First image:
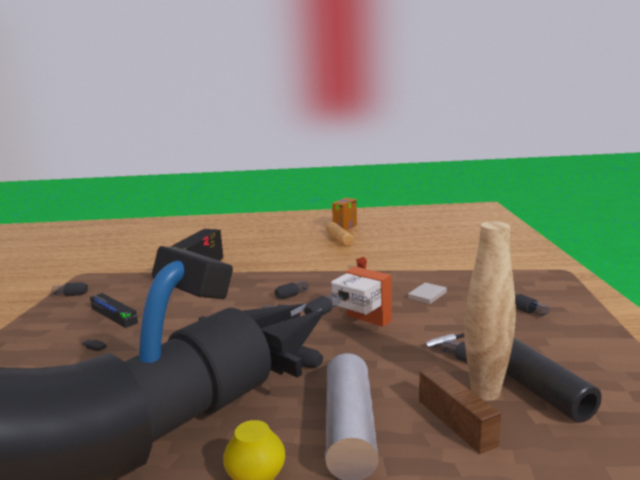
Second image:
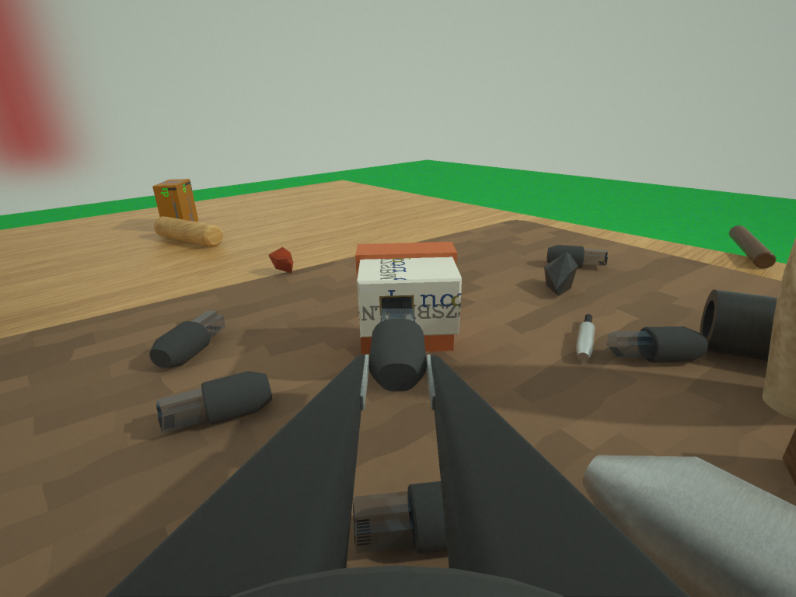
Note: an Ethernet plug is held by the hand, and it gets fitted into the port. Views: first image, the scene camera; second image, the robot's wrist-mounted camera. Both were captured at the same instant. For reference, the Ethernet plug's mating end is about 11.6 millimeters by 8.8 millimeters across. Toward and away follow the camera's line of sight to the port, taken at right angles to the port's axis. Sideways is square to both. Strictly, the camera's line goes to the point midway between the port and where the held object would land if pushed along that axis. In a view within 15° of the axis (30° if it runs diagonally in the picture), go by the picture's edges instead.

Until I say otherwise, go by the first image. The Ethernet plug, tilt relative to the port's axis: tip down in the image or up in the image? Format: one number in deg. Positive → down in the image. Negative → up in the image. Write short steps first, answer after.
Tip at [336, 298]
30 mm back along its center line: [314, 309]
If it were straight, that would be at [315, 309]
The difference has a component of 0.6 px up in the image
At about 1.14 px/mm, that's 0.6 / 1.14 = 0.5 mm
Its back end leans asin(0.5 / 30) = 1° that way, so its tip points down in the image
=> +1
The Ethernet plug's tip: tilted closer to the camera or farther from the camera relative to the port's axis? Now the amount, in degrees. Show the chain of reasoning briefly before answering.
If it were straight, the Ethernet plug would be seen about 44° from end-on
It's seen about 46° from end-on
Its back end leans 46 - 44 = 2° farther from the camera, so its tip points closer to the camera
=> 2° closer
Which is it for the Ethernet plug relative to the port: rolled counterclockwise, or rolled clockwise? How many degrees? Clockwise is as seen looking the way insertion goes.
1° clockwise
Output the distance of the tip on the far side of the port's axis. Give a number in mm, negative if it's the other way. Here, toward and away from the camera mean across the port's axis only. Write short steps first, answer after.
The first image: tip at [336, 298], port at [343, 294]
The second image: tip at [397, 316], port at [396, 305]
Let g be the gap along the axis, d the offset away from the first image's camera, and s the offset downward in the first image
s ≈ -0.7 mm
In the first image it looks 7.4 mm out along the axis: 0.69 g + 0.73 d = 7.4
In the second image it looks 0.1 mm across the axis (right is positive): -0.83 d + 0.55 s = 0.1
Solving: g = 11.3 mm, d = -0.6 mm
=> -0.6
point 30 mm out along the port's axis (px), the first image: [323, 306]
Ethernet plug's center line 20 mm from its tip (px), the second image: [397, 344]
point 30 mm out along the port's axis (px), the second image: [399, 345]
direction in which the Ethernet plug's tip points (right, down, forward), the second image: [0.00, -0.41, 0.91]
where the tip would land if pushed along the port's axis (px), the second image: [396, 303]
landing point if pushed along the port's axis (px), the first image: [343, 294]
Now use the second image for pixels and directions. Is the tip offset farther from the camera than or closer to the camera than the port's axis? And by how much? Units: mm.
0.9 mm closer
